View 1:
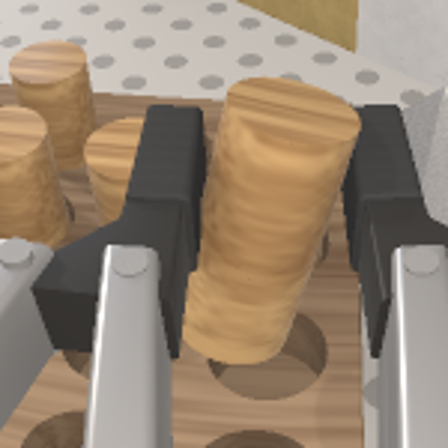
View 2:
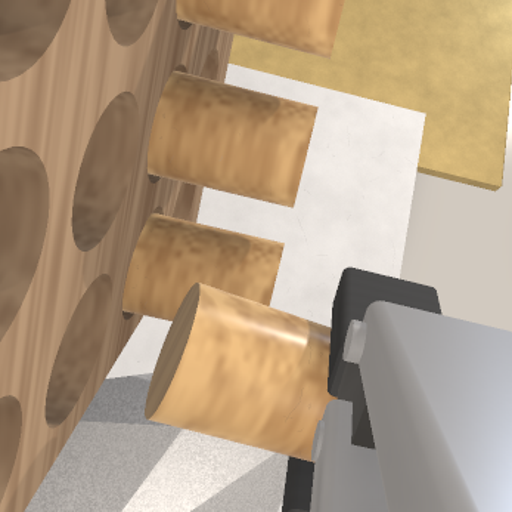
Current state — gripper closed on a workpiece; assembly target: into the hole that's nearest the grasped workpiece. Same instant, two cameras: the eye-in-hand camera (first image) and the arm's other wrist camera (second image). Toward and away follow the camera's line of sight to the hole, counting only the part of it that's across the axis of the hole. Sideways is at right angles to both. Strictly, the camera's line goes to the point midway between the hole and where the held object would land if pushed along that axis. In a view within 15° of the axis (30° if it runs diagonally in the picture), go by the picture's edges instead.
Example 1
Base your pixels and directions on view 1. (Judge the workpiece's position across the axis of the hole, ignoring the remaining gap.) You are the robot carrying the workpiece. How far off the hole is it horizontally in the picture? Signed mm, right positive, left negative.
-7 mm

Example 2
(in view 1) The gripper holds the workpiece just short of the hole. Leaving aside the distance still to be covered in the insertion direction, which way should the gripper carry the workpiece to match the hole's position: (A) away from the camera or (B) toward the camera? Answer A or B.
A

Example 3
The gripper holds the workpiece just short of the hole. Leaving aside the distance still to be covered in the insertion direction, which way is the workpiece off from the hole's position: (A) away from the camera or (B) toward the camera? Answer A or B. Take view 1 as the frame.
B

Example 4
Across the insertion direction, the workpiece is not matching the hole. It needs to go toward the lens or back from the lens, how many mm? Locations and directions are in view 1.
Back from the lens, 3 mm.

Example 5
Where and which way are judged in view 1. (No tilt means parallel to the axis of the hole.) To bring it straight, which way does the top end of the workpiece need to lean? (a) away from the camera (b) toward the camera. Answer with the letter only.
b

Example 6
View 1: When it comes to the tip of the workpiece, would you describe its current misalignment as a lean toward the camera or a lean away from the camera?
Toward

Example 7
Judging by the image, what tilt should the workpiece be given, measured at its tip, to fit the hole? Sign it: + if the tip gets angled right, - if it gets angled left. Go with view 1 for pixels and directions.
15°

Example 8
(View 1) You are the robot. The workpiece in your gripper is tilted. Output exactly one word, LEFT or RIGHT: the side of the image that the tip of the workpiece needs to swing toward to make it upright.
RIGHT
